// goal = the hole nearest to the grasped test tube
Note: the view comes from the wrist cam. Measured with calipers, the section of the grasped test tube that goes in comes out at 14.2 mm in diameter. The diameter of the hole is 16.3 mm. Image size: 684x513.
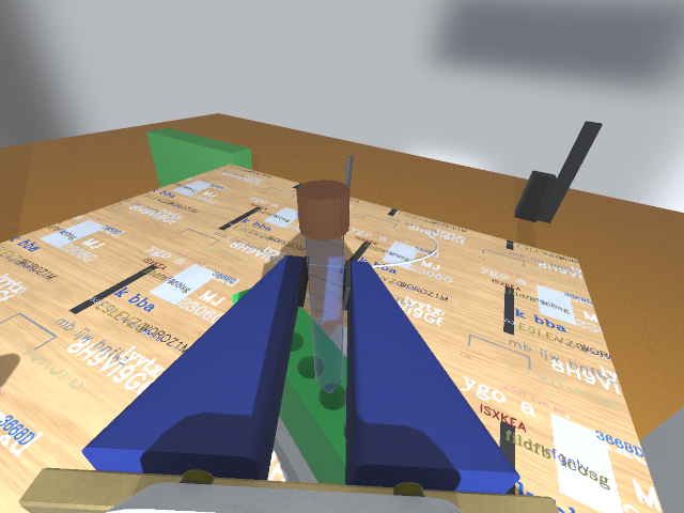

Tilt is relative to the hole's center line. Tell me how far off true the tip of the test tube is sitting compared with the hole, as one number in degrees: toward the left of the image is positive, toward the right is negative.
-5°
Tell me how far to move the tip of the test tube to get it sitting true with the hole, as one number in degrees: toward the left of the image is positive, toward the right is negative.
5°
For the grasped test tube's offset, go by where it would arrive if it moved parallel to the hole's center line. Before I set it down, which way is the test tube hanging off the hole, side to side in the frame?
Left
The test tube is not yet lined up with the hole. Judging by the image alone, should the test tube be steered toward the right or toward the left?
Toward the right
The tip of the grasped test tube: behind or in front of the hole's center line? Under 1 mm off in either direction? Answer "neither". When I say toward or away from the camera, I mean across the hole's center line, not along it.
In front
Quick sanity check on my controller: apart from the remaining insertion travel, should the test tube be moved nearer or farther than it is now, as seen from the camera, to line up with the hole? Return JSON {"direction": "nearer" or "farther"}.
{"direction": "farther"}
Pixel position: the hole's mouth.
(332,396)
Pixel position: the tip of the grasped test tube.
(329,390)
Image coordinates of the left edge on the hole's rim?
(318,394)
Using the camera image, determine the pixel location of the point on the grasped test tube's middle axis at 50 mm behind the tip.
(327,324)
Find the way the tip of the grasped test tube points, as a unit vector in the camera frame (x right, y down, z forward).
[0.00, 0.83, 0.56]
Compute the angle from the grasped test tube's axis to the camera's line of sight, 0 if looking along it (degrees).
33 degrees
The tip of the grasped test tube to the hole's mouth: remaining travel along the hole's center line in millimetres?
10.2 mm
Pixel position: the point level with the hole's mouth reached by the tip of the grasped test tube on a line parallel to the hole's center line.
(328,400)
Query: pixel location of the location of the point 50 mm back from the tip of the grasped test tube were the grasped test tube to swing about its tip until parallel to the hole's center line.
(337,325)
